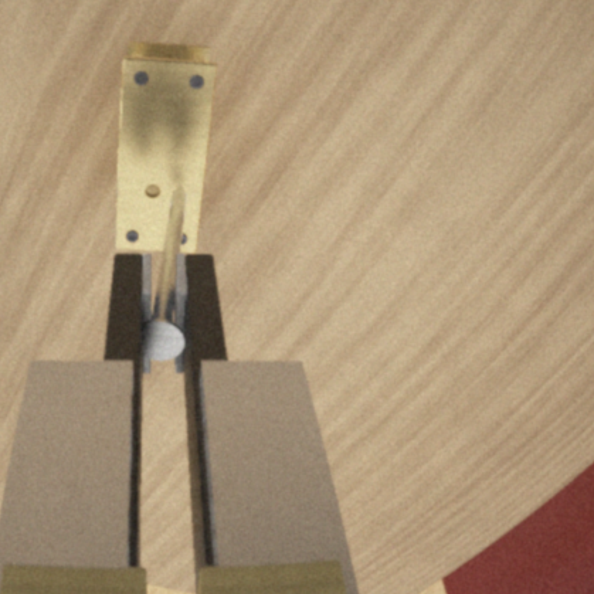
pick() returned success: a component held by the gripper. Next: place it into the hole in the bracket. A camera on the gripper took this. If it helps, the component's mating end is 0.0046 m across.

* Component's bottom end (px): (180, 185)
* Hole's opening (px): (152, 191)
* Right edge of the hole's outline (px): (160, 191)
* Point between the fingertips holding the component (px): (163, 294)
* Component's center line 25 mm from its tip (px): (175, 223)
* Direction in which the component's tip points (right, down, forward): [0.04, -0.61, 0.79]
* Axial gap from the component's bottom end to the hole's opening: 0.2 mm
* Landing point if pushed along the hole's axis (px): (180, 185)
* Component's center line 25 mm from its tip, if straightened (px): (183, 223)
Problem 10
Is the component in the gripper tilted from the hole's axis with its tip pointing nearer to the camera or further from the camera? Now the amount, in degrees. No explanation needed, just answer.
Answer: 0 deg
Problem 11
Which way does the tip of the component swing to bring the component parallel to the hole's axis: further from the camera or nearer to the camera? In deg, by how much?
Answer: 0 deg
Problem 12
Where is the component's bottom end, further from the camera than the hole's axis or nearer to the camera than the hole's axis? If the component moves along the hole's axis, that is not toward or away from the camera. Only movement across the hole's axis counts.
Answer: Nearer
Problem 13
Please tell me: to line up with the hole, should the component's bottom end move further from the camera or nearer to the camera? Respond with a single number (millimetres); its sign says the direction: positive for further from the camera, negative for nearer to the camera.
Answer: 1.7
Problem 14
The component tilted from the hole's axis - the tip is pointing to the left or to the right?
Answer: Right
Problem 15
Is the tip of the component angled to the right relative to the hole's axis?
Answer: Yes
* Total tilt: 5 deg
